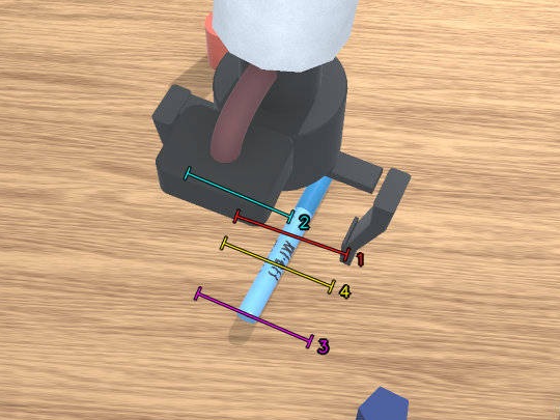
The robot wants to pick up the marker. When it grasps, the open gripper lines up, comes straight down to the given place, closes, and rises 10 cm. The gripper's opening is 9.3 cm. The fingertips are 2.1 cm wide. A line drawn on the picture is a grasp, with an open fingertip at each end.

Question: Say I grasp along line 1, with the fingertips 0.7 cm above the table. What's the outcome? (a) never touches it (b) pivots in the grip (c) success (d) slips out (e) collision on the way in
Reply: c
